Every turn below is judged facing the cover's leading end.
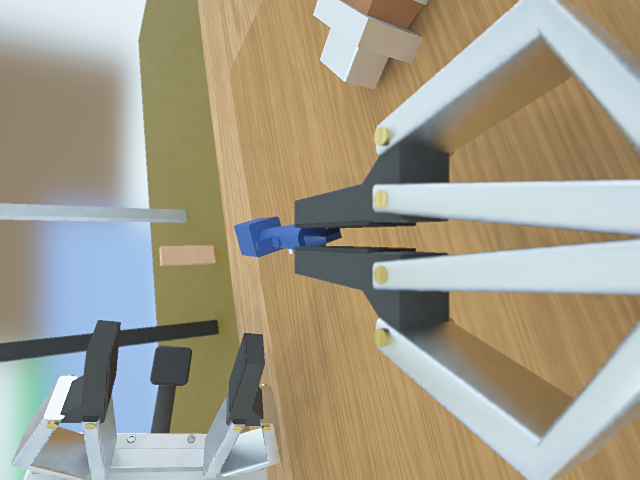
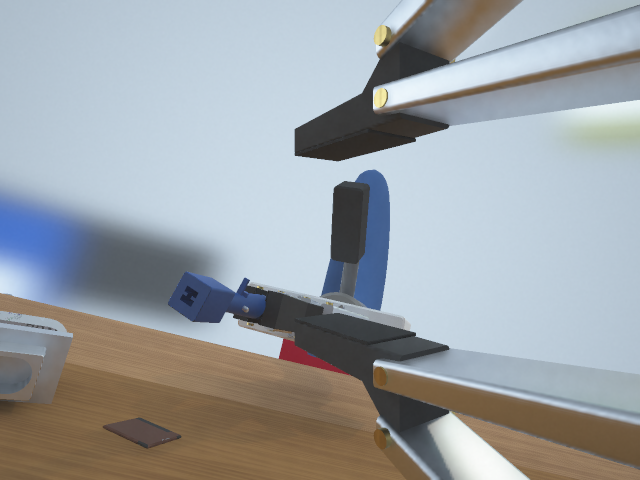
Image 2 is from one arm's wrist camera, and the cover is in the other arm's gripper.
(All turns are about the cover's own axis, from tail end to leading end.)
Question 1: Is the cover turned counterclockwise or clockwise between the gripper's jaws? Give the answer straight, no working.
clockwise
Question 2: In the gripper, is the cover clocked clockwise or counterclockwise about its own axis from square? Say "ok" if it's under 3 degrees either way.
clockwise
